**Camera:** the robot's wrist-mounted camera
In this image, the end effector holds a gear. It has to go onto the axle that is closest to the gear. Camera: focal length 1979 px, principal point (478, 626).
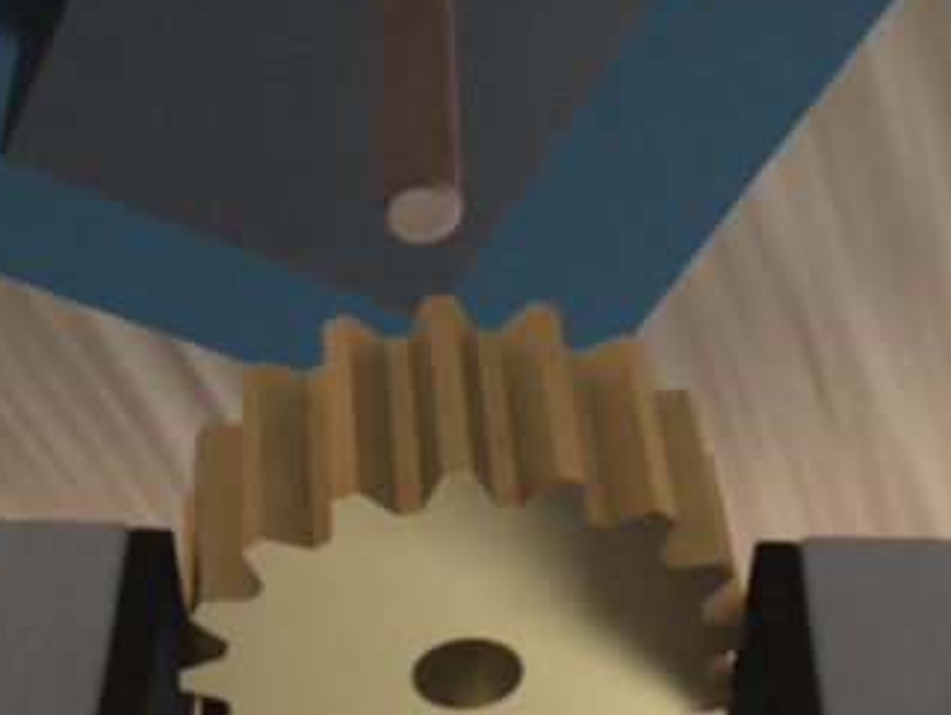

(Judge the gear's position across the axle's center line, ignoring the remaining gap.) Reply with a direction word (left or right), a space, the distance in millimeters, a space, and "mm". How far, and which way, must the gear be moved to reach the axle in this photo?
left 1.4 mm
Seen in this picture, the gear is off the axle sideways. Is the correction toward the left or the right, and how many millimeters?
Toward the left, 1.4 mm
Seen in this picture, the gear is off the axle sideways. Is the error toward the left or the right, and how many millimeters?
Toward the right, 1.4 mm
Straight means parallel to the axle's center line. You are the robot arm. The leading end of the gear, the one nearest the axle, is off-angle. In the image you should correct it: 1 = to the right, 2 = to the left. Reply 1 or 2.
1
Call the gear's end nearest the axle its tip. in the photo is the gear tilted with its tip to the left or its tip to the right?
left
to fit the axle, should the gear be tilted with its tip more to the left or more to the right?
right
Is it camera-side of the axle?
Yes.
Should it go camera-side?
No.
